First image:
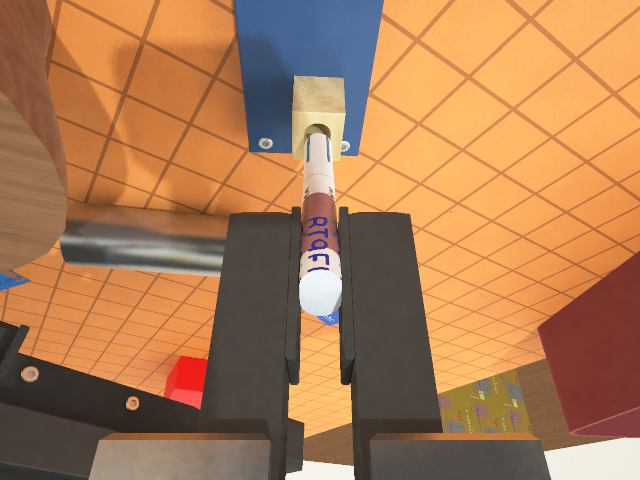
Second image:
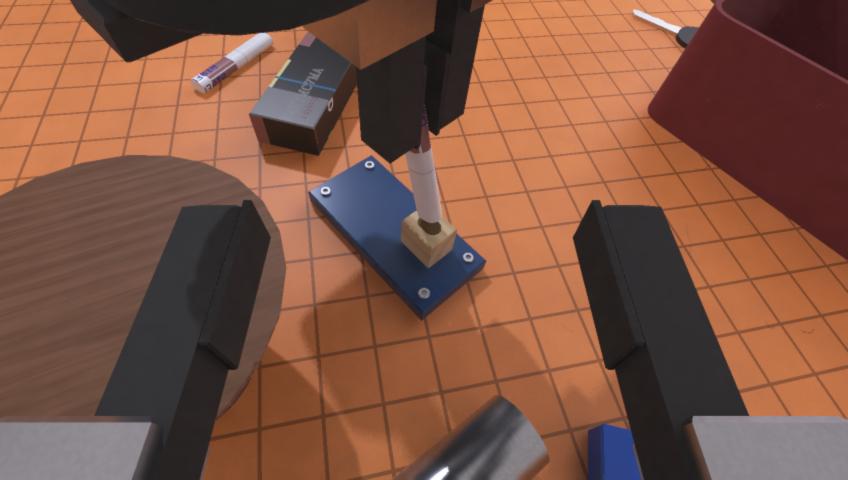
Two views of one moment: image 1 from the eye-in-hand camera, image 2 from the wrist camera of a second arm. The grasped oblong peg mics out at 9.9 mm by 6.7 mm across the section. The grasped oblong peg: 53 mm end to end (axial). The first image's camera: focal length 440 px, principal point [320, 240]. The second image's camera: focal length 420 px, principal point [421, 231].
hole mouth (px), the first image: [317, 138]
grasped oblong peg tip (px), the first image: [318, 151]
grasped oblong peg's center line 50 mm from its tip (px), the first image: [320, 282]
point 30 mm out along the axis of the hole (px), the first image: [316, 230]
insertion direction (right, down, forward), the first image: [0.00, -0.82, 0.58]
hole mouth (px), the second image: [429, 224]
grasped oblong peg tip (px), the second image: [429, 214]
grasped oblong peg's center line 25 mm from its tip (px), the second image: [419, 157]
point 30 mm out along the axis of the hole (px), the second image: [437, 171]
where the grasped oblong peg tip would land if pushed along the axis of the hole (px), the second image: [428, 223]
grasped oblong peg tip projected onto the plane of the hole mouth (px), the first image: [318, 136]
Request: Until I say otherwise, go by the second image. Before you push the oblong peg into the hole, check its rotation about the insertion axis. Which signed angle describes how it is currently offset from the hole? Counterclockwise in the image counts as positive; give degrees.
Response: +3°
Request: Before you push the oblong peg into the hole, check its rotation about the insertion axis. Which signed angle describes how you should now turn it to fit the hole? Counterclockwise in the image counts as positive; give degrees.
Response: -3°
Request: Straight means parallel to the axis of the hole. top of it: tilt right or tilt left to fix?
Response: right
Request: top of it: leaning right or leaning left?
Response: left
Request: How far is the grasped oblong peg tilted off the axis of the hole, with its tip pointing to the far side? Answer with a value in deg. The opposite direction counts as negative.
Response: -12
